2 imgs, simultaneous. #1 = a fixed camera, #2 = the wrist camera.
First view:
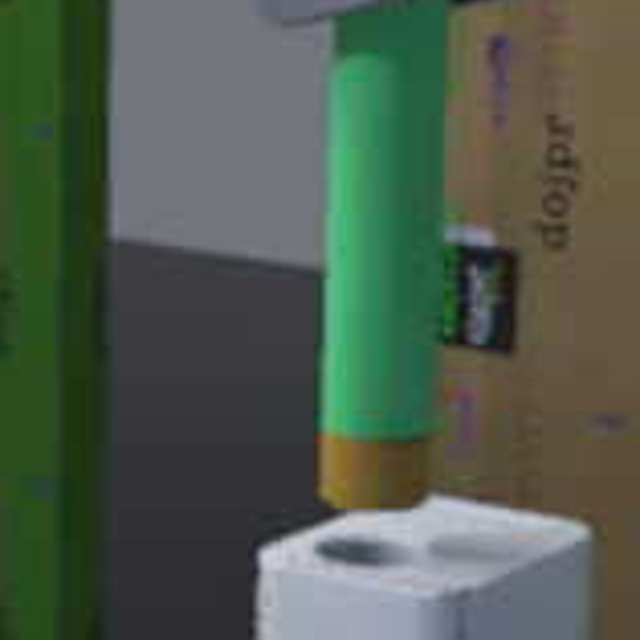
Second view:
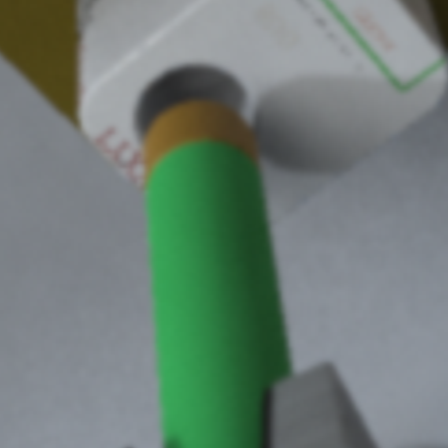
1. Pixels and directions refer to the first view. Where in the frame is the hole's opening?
[374, 550]
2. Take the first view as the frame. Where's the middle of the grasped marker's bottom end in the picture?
[376, 500]
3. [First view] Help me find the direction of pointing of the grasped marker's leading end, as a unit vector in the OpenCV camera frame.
[-0.04, 0.97, 0.23]
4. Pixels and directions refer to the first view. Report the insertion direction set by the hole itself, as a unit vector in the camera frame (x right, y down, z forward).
[-0.04, 0.97, 0.23]
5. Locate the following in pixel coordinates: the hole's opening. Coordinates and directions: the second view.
[196, 119]
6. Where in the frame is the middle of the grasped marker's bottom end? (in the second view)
[199, 147]
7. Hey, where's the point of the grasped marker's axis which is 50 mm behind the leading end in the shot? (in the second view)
[223, 355]
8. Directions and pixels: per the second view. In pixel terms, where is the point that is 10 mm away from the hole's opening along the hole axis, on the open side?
[200, 154]
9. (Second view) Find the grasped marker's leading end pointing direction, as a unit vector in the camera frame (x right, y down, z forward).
[-0.06, -0.68, 0.73]
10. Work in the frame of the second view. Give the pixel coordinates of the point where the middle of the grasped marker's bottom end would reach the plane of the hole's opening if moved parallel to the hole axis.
[196, 119]
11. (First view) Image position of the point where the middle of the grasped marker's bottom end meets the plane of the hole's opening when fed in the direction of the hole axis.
[374, 550]
